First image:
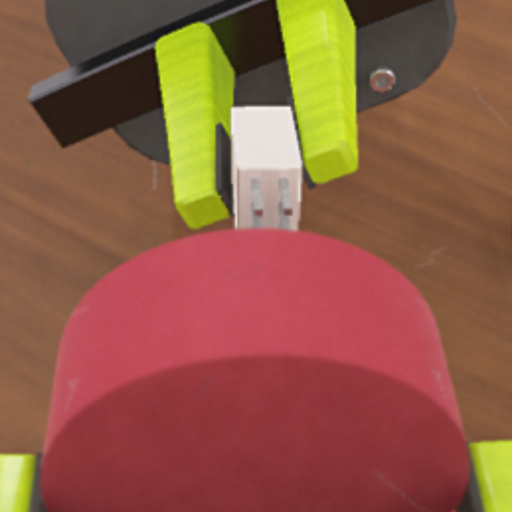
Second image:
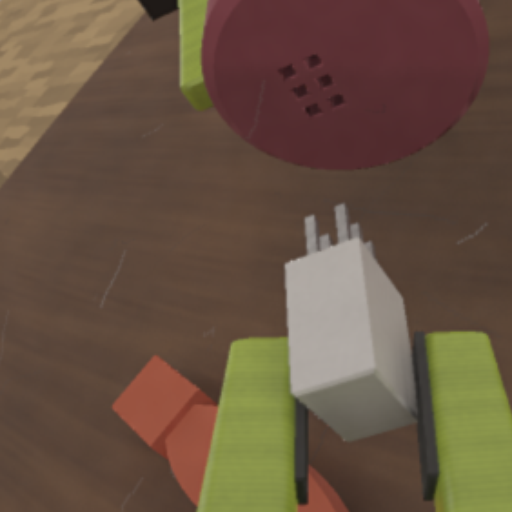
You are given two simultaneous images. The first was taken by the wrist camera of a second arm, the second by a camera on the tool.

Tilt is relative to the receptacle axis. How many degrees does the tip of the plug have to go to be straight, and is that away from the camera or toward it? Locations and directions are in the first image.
2°, away from the camera
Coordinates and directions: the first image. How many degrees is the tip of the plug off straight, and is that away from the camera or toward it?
2°, toward the camera
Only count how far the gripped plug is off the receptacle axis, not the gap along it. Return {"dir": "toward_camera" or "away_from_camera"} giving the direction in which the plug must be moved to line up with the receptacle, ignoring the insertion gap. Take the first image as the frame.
{"dir": "toward_camera"}
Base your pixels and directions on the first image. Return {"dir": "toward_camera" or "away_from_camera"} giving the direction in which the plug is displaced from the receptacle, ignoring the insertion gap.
{"dir": "away_from_camera"}
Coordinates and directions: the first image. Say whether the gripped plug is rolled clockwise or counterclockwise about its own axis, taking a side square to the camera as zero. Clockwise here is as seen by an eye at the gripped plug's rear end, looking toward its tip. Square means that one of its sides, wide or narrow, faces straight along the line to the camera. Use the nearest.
Counterclockwise
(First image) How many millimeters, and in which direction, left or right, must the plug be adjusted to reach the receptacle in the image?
1 mm, right
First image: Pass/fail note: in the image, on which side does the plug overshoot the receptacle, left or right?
Left
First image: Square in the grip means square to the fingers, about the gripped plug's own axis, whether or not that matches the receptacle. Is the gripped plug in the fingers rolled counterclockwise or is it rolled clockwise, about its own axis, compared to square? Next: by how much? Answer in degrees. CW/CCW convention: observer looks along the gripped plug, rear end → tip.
25 degrees counterclockwise
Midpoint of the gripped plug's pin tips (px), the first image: [272, 236]
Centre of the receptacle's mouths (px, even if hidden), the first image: [299, 363]
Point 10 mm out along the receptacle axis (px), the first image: [291, 294]
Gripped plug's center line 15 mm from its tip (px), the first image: [263, 167]
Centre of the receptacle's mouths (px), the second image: [312, 87]
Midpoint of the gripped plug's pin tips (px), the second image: [340, 232]
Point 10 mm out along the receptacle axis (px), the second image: [315, 138]
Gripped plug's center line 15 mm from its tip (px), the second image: [353, 349]
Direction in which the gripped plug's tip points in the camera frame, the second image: [-0.05, -0.66, 0.75]
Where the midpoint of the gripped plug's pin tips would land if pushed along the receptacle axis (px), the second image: [330, 99]
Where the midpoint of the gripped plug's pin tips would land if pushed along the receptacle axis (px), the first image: [286, 382]
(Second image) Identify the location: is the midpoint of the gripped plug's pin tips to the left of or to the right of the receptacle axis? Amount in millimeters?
2 mm right
